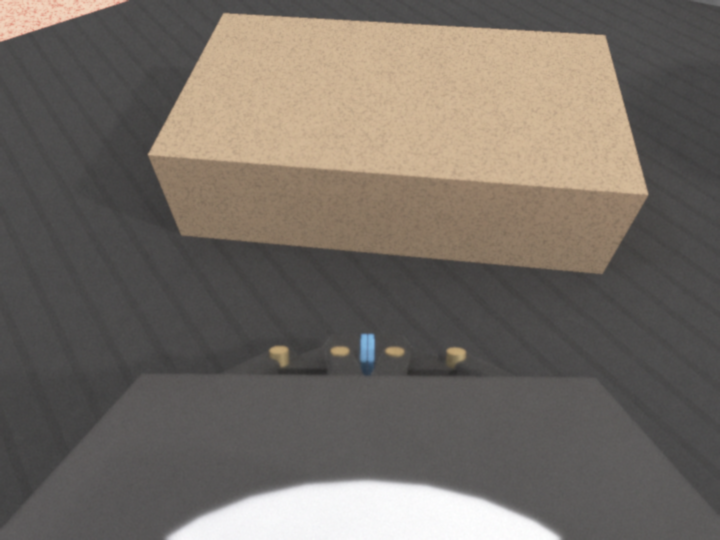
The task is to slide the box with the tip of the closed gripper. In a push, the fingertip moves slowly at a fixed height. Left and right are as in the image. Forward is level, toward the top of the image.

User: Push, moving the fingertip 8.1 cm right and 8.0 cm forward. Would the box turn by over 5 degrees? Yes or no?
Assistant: Yes
